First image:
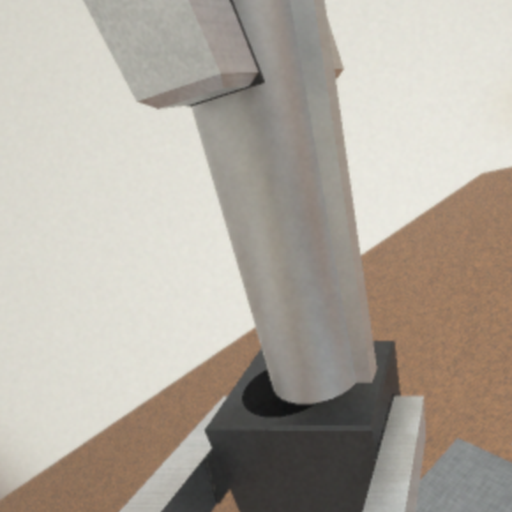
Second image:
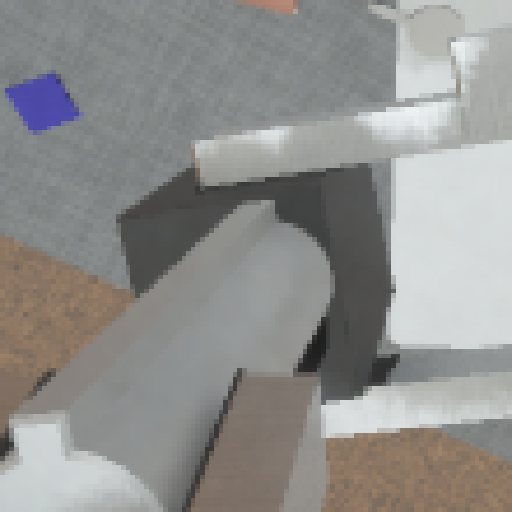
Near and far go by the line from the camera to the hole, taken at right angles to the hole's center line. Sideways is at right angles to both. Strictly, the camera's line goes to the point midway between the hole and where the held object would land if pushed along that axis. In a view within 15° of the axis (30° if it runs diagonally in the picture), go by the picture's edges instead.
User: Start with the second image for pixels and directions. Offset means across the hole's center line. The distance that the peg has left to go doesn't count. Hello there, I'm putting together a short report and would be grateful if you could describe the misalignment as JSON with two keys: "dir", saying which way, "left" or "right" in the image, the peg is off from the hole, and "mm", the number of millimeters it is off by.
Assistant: {"dir": "right", "mm": 3.1}

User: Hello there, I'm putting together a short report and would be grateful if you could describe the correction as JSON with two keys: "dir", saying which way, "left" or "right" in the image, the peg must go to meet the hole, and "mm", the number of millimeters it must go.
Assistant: {"dir": "left", "mm": 3.1}

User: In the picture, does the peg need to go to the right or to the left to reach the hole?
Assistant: It needs to go to the left.

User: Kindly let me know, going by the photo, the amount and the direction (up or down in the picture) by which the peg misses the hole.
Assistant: Up, 12.5 mm

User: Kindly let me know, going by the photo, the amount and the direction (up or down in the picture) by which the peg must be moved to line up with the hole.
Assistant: Down, 12.5 mm

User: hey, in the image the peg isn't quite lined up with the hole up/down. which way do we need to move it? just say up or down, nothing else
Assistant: down

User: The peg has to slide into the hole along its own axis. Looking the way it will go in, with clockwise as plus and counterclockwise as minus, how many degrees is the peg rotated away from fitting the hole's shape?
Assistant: +2°

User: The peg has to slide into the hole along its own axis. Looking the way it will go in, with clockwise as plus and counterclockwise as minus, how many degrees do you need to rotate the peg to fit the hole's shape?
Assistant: -2°
